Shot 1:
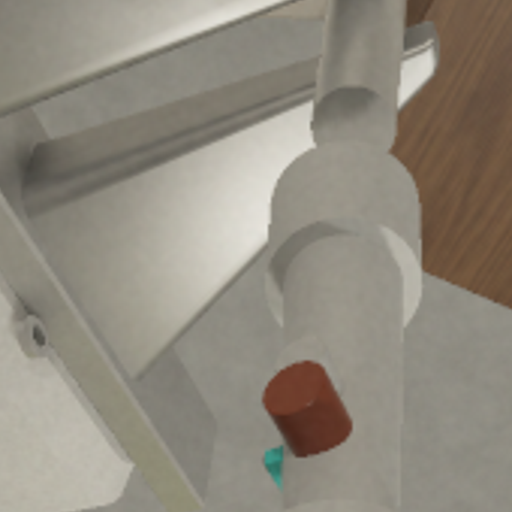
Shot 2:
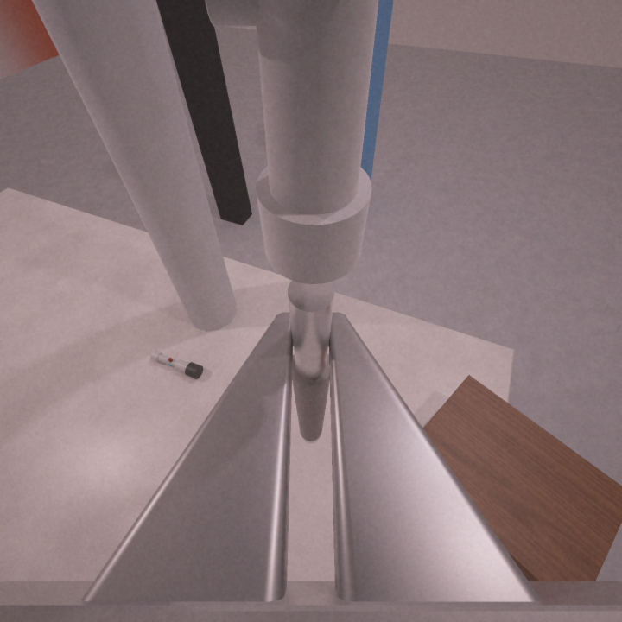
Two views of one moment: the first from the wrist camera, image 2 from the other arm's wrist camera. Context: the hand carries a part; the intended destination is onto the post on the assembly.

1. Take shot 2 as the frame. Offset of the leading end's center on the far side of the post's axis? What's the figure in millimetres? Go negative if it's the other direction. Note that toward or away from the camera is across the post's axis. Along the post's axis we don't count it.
0

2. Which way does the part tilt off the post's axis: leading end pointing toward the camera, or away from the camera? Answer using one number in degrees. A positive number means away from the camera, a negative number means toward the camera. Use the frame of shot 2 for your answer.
-4
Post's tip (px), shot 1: (353, 128)
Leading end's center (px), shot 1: (344, 210)
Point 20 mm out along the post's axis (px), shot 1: (335, 282)
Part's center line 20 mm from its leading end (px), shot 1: (342, 377)
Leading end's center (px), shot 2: (313, 248)
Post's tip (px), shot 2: (311, 291)
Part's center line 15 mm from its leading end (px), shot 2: (314, 139)
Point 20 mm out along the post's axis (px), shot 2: (311, 192)
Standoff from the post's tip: 11 mm
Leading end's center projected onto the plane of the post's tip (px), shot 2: (312, 291)
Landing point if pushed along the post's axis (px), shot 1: (353, 131)

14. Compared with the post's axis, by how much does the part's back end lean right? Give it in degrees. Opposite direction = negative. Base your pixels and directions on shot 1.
4

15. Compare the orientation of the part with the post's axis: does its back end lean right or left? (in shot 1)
Right

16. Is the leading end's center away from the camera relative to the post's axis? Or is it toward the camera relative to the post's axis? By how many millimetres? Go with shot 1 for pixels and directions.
0 mm
